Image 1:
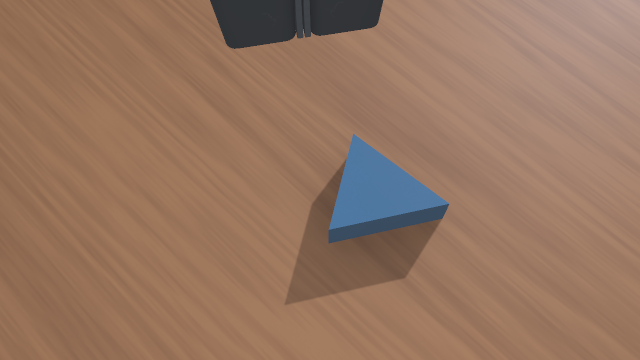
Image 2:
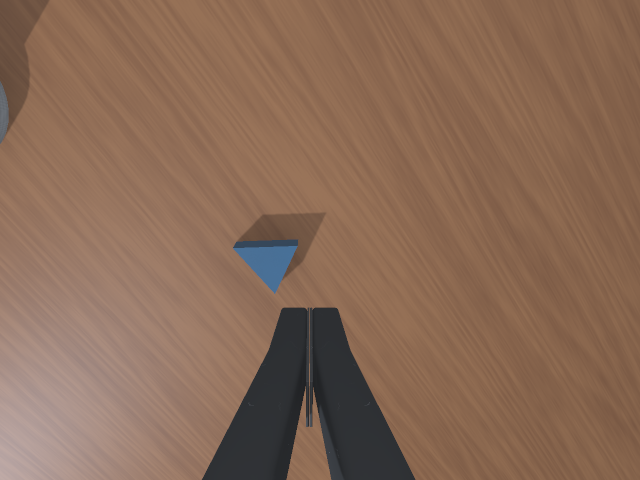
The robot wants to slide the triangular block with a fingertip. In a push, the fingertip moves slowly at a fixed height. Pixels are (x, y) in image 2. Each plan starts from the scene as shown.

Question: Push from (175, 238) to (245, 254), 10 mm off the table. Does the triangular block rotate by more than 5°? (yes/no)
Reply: yes

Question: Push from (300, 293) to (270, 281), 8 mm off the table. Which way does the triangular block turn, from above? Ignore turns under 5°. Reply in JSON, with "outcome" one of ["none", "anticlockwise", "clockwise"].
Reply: {"outcome": "clockwise"}

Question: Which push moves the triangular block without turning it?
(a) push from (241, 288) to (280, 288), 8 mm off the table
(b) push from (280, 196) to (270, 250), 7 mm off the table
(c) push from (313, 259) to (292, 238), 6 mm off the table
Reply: (b)

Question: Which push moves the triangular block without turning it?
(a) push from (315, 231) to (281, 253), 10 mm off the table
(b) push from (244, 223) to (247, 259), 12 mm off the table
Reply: (a)

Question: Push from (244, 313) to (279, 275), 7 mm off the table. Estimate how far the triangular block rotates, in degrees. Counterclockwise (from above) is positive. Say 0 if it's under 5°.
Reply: 40

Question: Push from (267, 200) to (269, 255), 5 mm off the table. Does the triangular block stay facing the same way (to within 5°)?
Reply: Yes
